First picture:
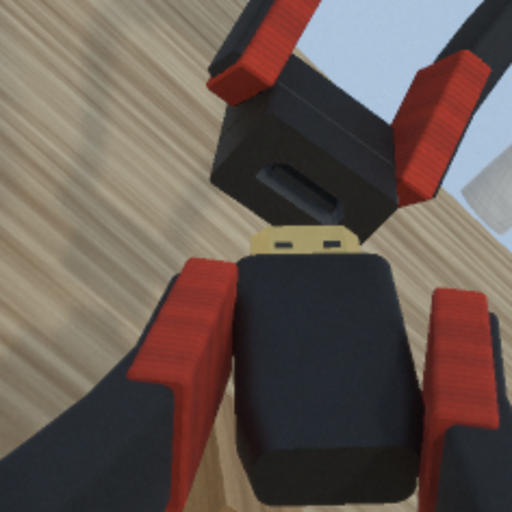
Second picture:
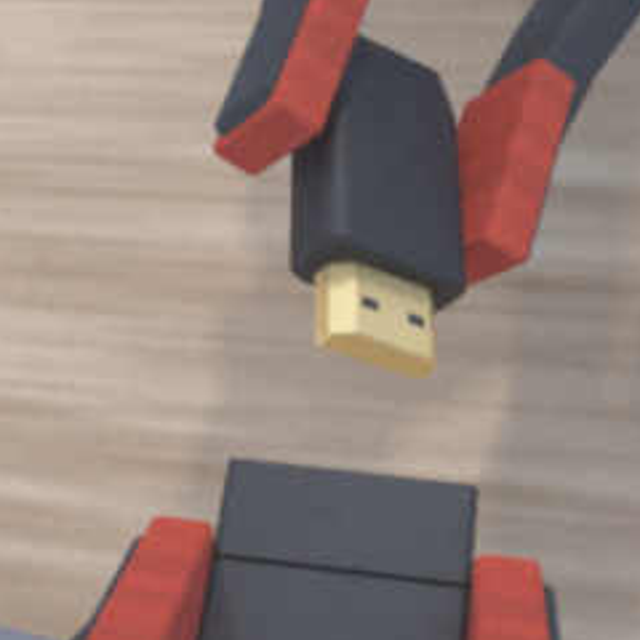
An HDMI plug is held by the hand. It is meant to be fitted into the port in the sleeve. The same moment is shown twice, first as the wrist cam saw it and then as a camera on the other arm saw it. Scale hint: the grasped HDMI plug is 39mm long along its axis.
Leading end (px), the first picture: [304, 238]
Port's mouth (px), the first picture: [303, 193]
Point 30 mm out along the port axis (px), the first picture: [293, 324]
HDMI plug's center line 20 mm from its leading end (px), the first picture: [318, 344]
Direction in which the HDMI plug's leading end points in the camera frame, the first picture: [-0.06, -0.48, 0.87]
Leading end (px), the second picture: [381, 355]
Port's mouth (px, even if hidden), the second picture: [351, 503]
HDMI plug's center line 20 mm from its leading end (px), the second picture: [377, 200]
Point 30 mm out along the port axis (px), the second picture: [382, 262]
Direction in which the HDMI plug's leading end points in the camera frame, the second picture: [-0.02, 0.87, -0.49]
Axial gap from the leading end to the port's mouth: 0.0161 m
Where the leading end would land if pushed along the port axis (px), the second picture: [364, 493]
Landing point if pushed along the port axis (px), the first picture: [309, 175]
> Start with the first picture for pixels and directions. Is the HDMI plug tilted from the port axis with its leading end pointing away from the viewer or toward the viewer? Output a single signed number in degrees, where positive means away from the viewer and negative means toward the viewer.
-2
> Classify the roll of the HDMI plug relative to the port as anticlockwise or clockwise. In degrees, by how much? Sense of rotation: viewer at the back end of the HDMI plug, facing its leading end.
36° anticlockwise
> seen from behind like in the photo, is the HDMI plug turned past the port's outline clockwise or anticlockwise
anticlockwise
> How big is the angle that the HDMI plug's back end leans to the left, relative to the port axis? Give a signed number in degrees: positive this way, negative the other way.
-7
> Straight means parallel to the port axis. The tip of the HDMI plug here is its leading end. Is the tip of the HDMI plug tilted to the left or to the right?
The tip is tilted to the left.
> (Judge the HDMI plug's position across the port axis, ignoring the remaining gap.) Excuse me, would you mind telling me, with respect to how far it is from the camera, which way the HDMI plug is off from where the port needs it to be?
Too near the camera
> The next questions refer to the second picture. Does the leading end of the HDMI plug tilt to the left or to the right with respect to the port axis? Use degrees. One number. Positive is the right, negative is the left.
7
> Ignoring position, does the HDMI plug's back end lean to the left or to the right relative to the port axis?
Left
